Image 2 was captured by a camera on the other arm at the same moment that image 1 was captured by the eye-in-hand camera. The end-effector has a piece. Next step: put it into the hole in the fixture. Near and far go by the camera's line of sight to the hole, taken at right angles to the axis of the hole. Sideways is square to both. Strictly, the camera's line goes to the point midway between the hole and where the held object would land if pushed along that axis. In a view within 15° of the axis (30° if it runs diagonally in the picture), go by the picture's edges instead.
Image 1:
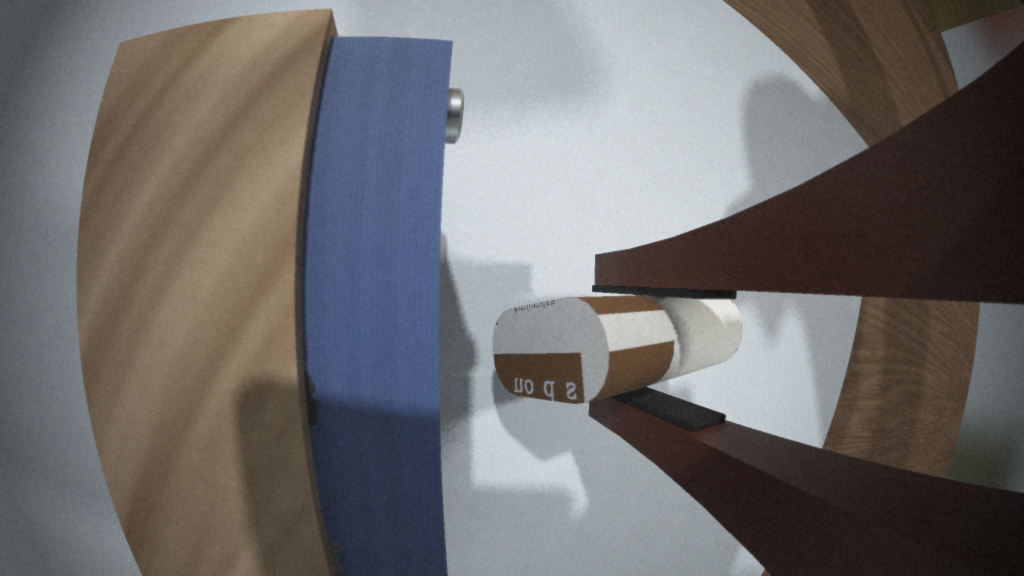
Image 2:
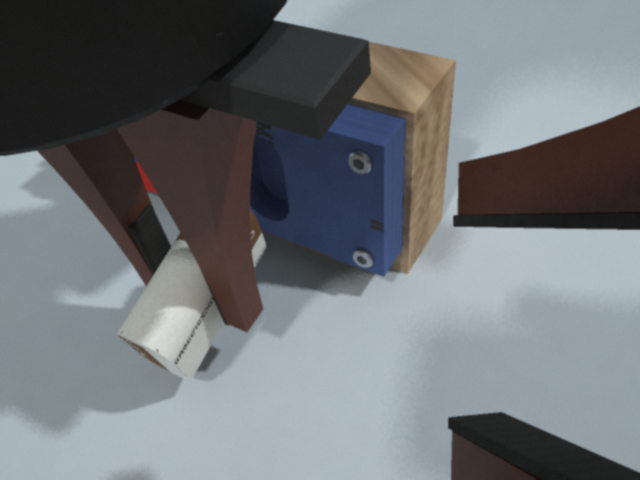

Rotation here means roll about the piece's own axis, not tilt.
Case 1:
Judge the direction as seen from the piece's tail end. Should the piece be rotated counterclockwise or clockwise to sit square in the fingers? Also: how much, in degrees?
10° counterclockwise
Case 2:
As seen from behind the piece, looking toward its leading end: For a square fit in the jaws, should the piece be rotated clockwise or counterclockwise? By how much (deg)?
10° counterclockwise
